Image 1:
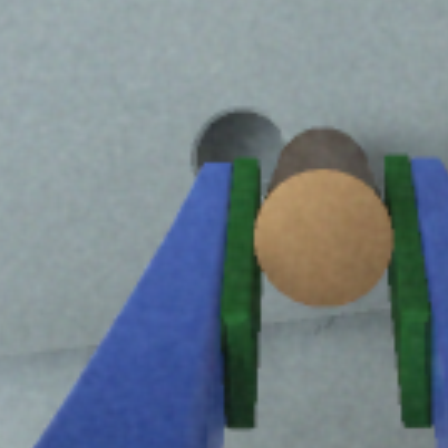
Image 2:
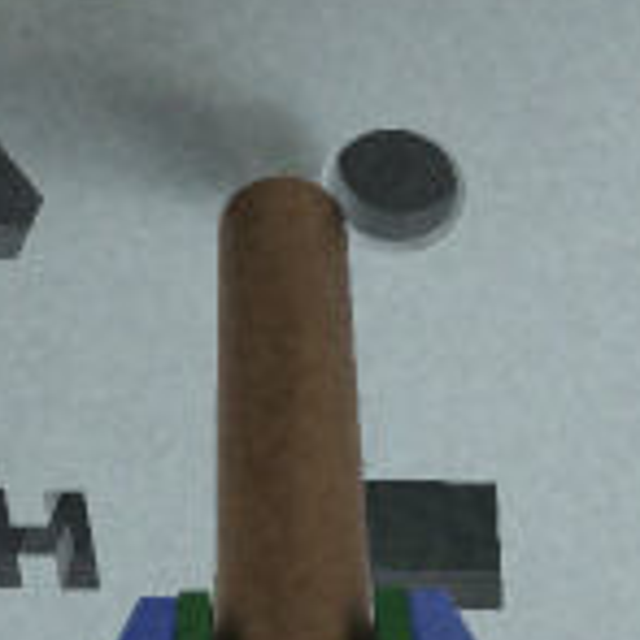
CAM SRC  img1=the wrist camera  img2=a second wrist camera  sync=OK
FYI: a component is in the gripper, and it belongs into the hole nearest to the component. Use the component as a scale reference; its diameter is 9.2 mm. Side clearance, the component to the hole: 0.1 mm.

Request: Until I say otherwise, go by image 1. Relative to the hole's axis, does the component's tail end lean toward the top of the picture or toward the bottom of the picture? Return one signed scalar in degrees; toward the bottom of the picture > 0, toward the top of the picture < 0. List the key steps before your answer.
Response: Tip at (322, 173)
50 mm back along its center line: (323, 230)
If it were straight, that would be at (435, 317)
The difference has a component of 86.0 px toward the top of the picture
At about 14.05 px/mm, that's 86.0 / 14.05 = 6.1 mm
Its tail end leans asin(6.1 / 50) = 7° that way, so its tip points toward the bottom of the picture
Answer: -7

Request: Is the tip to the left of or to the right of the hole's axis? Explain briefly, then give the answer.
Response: Tip at (322, 173), hole at (243, 157)
Gap along the axis ≈ 7.5 mm
Pushed straight in, it lands at (311, 158)
Its miss has a component of 68.2 px to the right
Scale that way ≈ 9.64 px/mm
Offset = 68.2 / 9.64 = 7.1 mm
Answer: right

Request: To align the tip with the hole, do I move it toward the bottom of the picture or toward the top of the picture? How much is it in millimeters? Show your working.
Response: Tip at (322, 173), hole at (243, 157)
Gap along the axis ≈ 7.5 mm
Pushed straight in, it lands at (311, 158)
Its miss has a component of 2.6 px toward the bottom of the picture
Scale that way ≈ 9.51 px/mm
Offset = 2.6 / 9.51 = 0.3 mm
Answer: 0.3 mm up

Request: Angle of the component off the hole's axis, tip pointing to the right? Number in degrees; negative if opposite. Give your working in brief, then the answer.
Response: Tip at (322, 173)
50 mm back along its center line: (323, 230)
If it were straight, that would be at (435, 317)
The difference has a component of 110.2 px to the left
At about 14.26 px/mm, that's 110.2 / 14.26 = 7.7 mm
Its tail end leans asin(7.7 / 50) = 9° that way, so its tip points to the right
Answer: 9

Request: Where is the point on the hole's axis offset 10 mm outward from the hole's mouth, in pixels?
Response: (254, 176)

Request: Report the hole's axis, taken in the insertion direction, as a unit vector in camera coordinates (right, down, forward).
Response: [-0.07, -0.08, 0.99]

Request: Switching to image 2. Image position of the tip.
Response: (282, 228)

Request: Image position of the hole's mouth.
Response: (391, 190)

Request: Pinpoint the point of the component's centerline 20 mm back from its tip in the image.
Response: (287, 409)

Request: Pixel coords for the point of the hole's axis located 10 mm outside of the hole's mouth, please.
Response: (377, 255)

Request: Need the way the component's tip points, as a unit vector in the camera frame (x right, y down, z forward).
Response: [0.04, -0.63, 0.78]

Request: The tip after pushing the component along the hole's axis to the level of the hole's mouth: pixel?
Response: (296, 180)
